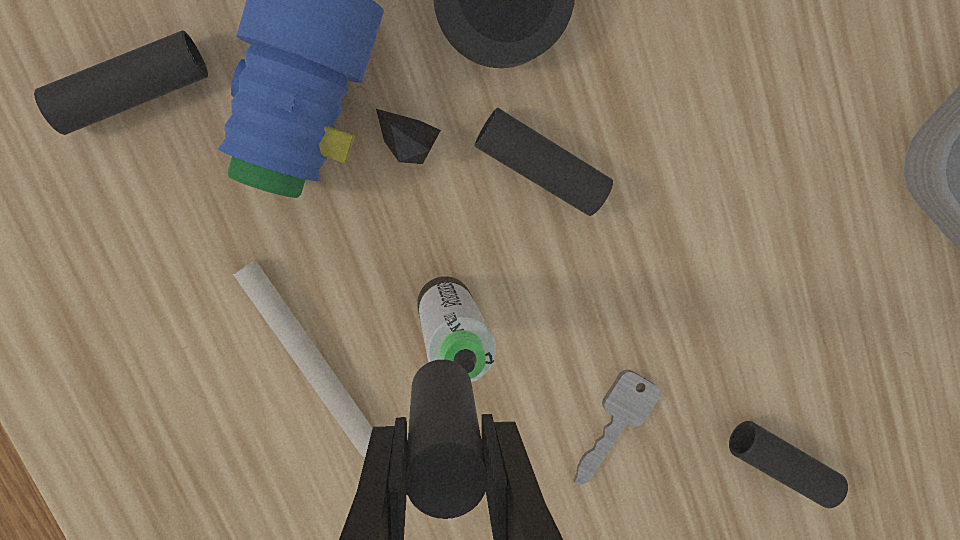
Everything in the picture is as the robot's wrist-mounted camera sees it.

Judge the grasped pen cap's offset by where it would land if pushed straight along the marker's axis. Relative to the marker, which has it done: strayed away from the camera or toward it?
away
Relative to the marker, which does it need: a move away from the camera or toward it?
toward
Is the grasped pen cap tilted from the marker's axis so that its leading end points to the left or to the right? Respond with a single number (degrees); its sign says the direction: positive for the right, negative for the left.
+3
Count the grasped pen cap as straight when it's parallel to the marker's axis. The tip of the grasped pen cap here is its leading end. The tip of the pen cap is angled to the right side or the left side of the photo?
It is angled to the right side.
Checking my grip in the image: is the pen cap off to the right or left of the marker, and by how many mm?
Left, 7.9 mm
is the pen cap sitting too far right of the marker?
no
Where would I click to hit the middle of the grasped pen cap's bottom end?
(441, 387)
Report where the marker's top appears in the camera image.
(467, 366)
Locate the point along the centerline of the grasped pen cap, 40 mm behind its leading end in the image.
(445, 461)
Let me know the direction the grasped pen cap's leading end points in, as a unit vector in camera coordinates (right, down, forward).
[-0.07, -0.19, 0.98]
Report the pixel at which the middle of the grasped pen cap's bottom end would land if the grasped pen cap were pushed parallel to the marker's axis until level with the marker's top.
(440, 381)
